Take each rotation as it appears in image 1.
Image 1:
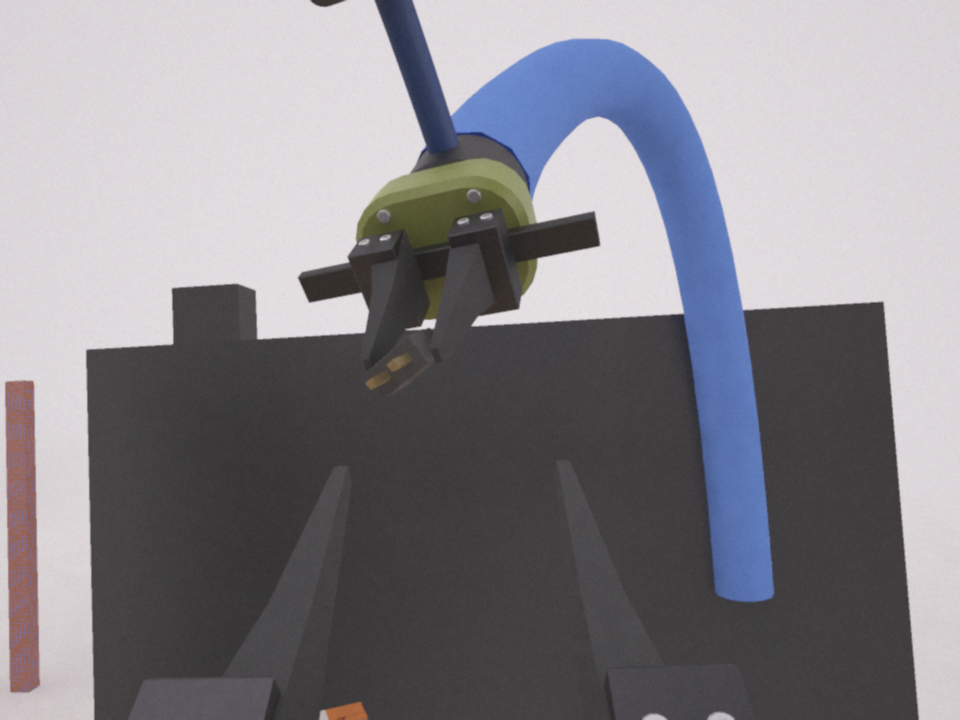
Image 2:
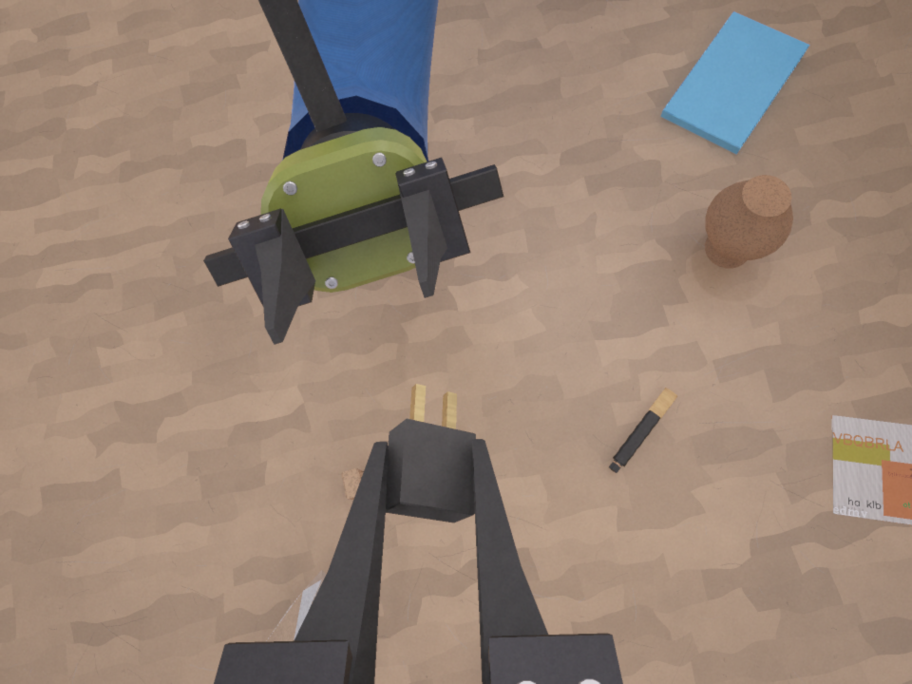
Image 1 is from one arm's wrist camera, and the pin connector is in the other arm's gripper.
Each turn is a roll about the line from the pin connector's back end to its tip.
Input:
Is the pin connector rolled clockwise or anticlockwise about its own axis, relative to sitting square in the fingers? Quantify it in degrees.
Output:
Anticlockwise, 29°
